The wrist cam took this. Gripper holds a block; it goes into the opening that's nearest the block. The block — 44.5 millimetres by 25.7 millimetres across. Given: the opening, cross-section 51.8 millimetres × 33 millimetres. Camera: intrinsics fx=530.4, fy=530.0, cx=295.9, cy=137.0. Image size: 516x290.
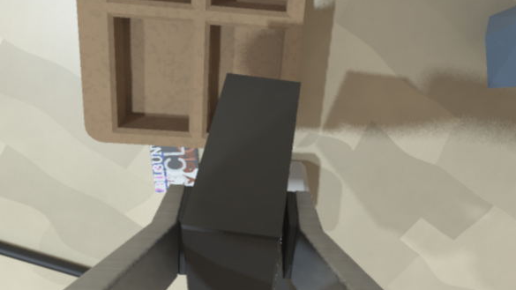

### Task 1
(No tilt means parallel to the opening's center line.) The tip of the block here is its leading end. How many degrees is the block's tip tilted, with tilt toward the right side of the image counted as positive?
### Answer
7°
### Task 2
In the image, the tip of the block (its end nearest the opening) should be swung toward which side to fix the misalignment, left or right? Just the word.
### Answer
left
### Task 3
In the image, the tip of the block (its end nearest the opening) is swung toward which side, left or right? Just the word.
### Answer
right
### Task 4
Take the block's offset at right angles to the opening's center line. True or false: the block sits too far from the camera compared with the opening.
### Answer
False
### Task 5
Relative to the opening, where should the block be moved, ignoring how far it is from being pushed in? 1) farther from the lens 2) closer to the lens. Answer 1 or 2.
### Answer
1
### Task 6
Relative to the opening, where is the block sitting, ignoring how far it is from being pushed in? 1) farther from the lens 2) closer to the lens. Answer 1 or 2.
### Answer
2
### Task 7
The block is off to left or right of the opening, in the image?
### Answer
Right
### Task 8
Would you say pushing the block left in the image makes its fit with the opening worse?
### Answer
No
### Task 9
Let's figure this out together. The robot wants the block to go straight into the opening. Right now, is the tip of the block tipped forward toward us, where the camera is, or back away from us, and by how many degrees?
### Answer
Forward toward us, 20 degrees.
